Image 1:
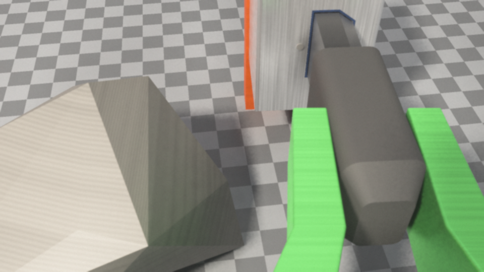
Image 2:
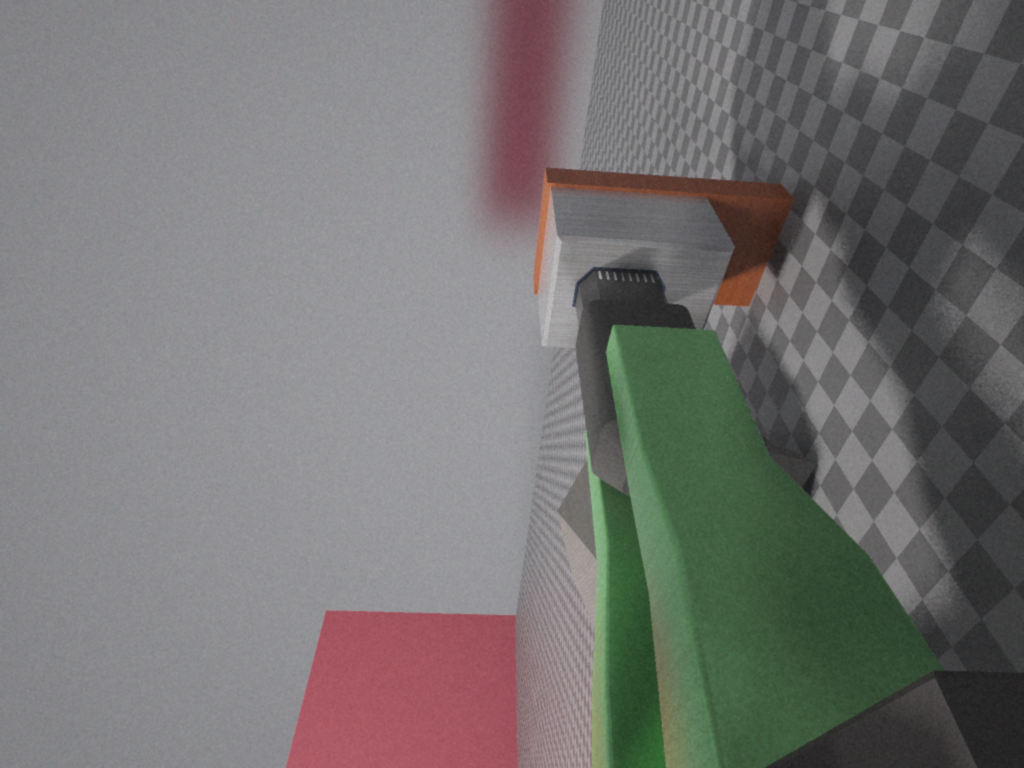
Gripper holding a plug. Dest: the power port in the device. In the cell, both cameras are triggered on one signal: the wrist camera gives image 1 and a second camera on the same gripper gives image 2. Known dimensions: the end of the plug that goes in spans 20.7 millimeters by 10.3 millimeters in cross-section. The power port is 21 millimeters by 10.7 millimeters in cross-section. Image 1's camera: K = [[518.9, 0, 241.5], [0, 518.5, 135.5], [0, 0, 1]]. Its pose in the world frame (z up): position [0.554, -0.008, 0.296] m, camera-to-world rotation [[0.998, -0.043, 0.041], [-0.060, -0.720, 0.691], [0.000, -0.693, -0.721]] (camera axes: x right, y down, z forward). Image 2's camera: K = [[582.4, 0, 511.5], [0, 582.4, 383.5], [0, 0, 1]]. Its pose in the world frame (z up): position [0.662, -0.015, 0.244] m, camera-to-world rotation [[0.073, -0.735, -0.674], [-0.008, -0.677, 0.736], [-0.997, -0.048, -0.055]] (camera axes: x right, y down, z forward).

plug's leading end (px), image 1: (329, 45)
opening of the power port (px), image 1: (329, 45)
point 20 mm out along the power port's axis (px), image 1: (344, 94)
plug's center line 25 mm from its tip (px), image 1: (348, 108)
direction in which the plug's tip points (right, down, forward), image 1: [-0.06, -0.72, 0.69]
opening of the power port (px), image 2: (620, 289)
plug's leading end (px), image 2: (620, 290)
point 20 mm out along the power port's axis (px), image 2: (633, 340)
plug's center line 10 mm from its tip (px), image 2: (626, 314)
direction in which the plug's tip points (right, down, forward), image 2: [0.00, -0.68, 0.74]
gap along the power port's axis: 0.2 mm
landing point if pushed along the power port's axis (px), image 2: (620, 289)
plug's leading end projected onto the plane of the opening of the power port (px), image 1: (329, 45)
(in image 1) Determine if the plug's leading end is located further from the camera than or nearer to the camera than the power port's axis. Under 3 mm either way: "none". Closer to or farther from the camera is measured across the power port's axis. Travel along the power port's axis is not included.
none
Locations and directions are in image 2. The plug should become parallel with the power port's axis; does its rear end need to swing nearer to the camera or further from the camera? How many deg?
0.1° further
